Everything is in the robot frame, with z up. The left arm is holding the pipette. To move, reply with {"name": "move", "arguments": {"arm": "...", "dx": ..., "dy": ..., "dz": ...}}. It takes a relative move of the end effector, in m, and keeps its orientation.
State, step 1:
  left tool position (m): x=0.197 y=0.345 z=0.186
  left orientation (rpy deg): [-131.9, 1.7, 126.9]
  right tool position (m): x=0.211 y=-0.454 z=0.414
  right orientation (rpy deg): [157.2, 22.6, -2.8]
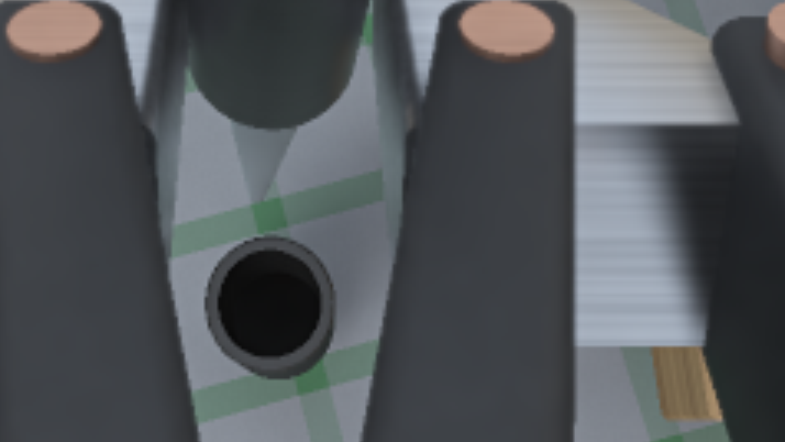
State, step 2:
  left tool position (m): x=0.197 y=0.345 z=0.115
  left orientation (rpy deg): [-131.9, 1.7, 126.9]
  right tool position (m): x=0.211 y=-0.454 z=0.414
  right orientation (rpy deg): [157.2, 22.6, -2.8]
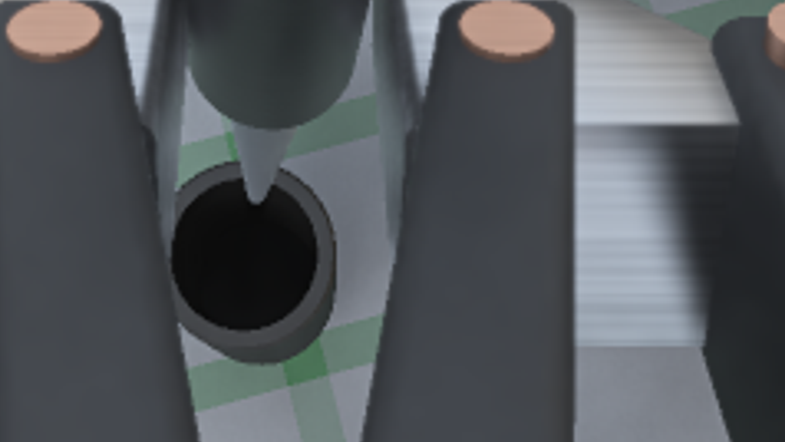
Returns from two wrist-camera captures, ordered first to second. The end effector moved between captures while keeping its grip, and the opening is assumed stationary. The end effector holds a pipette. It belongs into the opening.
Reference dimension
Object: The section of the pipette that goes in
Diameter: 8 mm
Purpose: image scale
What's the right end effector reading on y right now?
-0.454 m
